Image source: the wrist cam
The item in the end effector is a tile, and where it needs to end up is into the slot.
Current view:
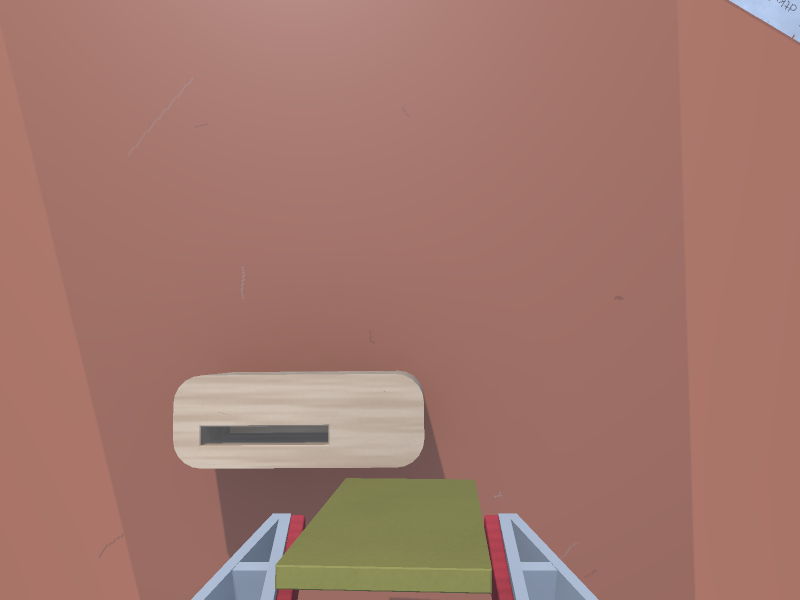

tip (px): (410, 485)
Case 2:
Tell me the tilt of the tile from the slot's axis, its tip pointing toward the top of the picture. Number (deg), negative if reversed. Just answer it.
0
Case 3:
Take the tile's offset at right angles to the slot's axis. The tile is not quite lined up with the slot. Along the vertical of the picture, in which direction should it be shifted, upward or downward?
Upward
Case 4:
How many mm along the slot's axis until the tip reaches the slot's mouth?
Can't tell exactly from nearly end-on: probably 0 to 13 mm. A side view would settle it.
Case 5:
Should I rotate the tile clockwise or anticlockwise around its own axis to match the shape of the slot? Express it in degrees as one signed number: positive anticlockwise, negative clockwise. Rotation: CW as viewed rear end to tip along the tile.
+1
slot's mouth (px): (264, 435)
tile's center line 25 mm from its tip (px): (403, 507)
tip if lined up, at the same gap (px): (259, 438)
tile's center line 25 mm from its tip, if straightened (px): (408, 507)
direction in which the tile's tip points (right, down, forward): [0.07, 0.06, 1.00]
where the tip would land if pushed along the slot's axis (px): (410, 481)
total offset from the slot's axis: 36.0 mm
